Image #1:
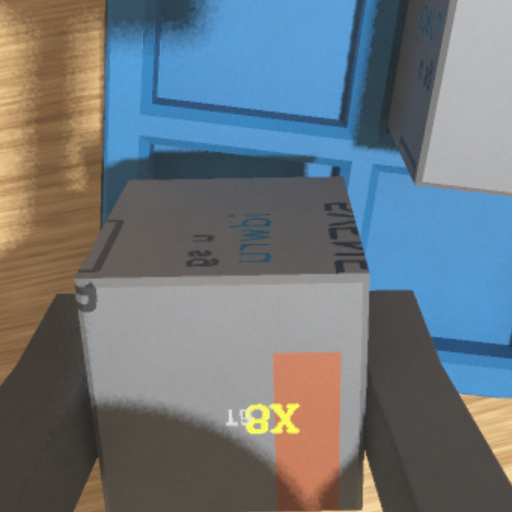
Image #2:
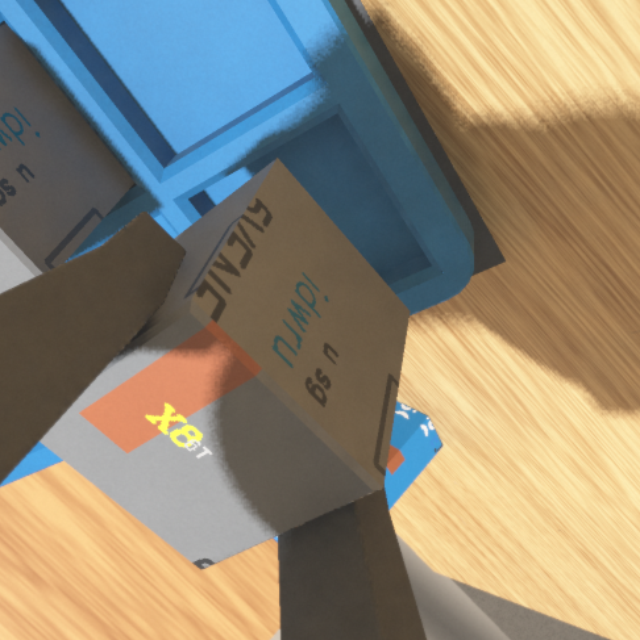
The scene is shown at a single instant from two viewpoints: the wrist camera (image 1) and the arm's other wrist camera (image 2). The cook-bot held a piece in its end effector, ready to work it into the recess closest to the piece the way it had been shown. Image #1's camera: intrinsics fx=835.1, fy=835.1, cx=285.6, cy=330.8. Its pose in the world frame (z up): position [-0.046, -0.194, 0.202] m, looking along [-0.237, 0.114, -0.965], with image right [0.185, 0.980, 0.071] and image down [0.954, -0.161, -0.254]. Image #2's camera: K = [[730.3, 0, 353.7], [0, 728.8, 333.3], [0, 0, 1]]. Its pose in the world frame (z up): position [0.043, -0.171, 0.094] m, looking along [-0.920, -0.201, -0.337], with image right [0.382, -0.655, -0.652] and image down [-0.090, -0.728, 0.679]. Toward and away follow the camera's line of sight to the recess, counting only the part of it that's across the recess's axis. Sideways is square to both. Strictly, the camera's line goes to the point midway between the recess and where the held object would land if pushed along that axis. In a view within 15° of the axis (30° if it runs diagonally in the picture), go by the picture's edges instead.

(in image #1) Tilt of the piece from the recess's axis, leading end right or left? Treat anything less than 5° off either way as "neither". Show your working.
Leading end at (240, 275)
30 mm back along its center line: (233, 346)
If it were straight, that would be at (229, 346)
The difference has a component of 4.3 px right
At about 6.22 px/mm, that's 4.3 / 6.22 = 0.7 mm
Its back end leans asin(0.7 / 30) = 1° that way, so its leading end points left
Final answer: neither

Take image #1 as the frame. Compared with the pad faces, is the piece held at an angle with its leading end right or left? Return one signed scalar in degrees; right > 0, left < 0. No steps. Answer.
-1

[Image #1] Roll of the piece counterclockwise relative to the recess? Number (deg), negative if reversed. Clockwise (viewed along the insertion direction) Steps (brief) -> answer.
Across its leading end, its midline runs from (144, 277) to (336, 274)
Matched to the recess, that would run from (144, 265) to (335, 285)
So it's rolled about 8° counterclockwise
Final answer: +8

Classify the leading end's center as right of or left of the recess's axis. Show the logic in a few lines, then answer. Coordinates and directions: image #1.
Leading end at (240, 275), recess at (236, 248)
Gap along the axis ≈ 21.4 mm
Pushed straight in, it lands at (246, 238)
Its miss has a component of 8.3 px right
Scale that way ≈ 4.62 px/mm
Offset = 8.3 / 4.62 = 1.8 mm
Final answer: right

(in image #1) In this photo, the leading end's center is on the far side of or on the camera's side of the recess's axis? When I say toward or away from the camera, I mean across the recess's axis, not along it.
camera's side

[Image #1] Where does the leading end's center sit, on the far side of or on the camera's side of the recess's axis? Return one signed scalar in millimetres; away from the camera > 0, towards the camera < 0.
-2.7
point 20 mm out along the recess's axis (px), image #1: (229, 284)
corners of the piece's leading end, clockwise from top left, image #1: (135, 183), (337, 180), (335, 358), (152, 362)
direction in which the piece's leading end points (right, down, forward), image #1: [-0.01, -0.44, 0.90]
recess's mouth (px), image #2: (309, 236)
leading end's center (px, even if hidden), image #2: (273, 286)
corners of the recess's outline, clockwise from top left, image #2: (184, 202), (336, 116), (431, 270), (287, 334)
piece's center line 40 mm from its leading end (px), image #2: (213, 420)
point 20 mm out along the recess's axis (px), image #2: (290, 285)
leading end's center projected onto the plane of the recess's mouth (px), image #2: (294, 234)
